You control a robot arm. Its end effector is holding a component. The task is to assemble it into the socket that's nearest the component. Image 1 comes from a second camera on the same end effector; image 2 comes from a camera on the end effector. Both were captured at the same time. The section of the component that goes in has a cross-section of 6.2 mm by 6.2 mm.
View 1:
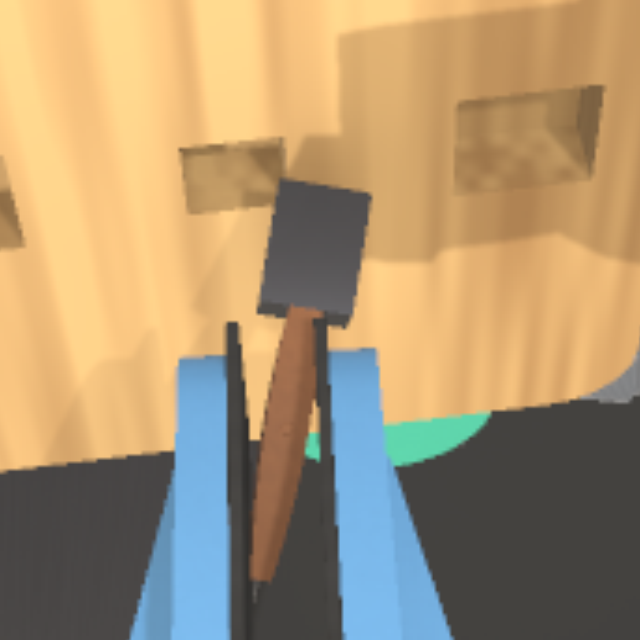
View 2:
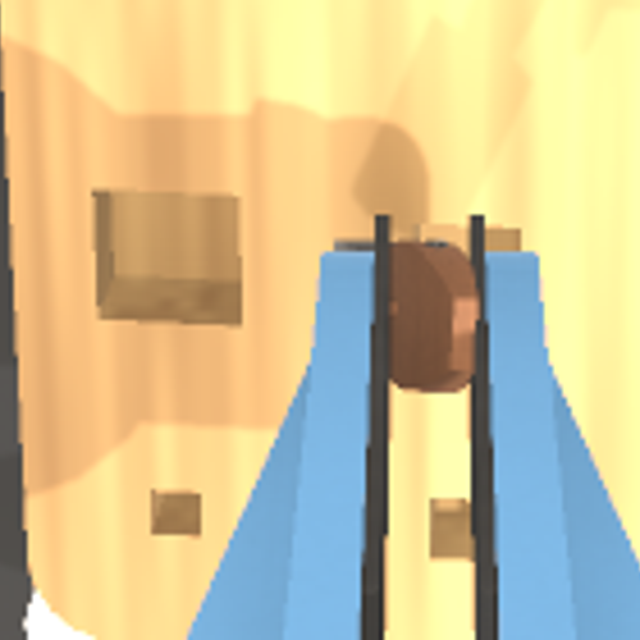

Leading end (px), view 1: (323, 194)
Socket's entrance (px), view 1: (235, 176)
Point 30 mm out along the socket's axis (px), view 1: (288, 559)
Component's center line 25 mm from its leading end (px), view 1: (263, 562)
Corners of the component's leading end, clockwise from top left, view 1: (279, 177), (372, 192), (364, 211), (275, 196)
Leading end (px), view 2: (376, 290)
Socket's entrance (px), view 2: (466, 272)
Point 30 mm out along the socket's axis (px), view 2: (425, 576)
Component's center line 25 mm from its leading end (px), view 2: (459, 332)
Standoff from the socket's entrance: 2.5 mm
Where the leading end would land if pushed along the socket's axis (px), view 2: (381, 268)
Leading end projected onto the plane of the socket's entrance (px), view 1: (318, 166)
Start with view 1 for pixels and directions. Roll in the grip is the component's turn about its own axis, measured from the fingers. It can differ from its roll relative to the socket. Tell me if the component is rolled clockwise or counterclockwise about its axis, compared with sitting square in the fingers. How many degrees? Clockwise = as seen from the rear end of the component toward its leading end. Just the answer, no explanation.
Clockwise, 4.0 degrees
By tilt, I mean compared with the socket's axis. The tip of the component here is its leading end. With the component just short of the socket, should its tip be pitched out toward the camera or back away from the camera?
Back away from the camera
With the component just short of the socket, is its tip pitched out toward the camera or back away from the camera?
Out toward the camera
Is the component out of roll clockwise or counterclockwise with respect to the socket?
Clockwise
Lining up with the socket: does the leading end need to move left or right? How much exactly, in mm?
Left, 5.7 mm
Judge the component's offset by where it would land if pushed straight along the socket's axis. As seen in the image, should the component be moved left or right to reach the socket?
Left
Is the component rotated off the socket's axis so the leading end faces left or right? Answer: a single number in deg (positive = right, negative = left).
17.7
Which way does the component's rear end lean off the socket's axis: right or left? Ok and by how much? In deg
Left, 17.7 degrees
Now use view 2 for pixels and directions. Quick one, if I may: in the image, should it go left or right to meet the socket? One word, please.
right
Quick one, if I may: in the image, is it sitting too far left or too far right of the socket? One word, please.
left
